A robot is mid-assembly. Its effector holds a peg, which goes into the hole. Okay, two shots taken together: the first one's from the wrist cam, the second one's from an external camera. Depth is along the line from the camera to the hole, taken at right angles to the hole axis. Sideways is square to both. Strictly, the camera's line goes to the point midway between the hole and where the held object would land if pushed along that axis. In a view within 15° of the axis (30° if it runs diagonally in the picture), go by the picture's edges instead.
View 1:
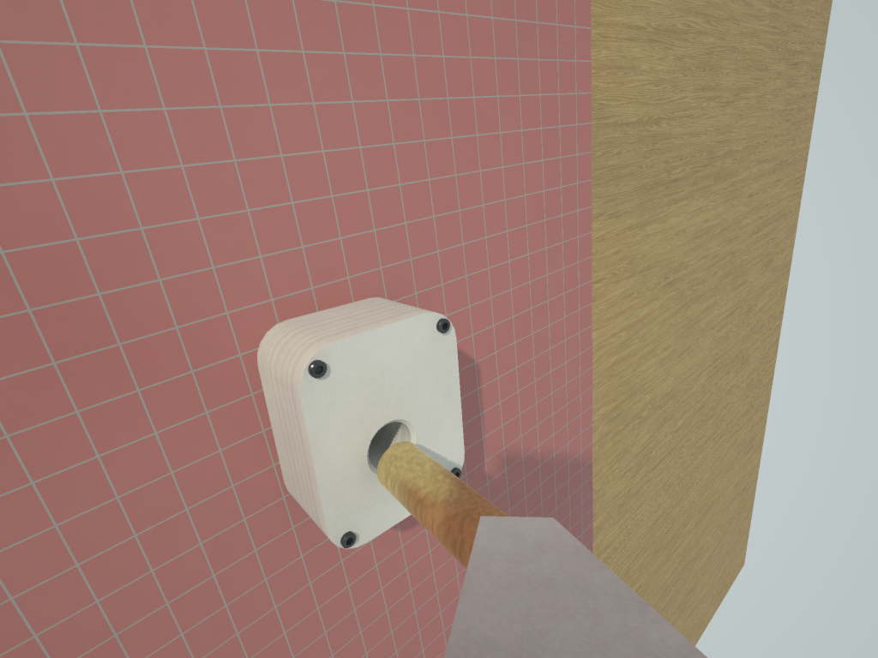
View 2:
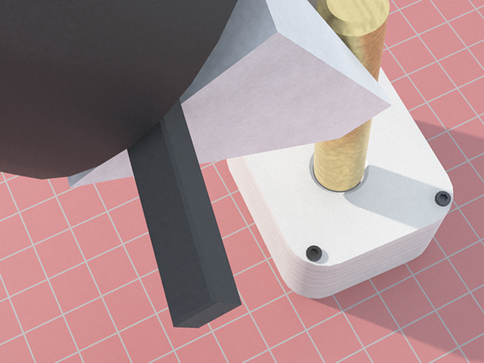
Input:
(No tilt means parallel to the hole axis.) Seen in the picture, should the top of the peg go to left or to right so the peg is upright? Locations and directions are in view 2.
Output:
right

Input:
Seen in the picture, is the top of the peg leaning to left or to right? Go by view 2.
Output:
left

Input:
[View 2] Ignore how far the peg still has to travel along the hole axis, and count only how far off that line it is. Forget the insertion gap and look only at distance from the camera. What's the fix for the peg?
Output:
Move it away from the camera.

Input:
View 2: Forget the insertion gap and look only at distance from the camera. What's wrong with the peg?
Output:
Too close to the camera.

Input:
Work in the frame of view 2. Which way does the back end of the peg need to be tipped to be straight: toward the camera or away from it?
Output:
The back end needs to be tipped away from the camera.

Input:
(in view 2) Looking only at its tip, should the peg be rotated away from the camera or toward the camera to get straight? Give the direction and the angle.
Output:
Toward the camera, 3°

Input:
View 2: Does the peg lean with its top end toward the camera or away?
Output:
toward
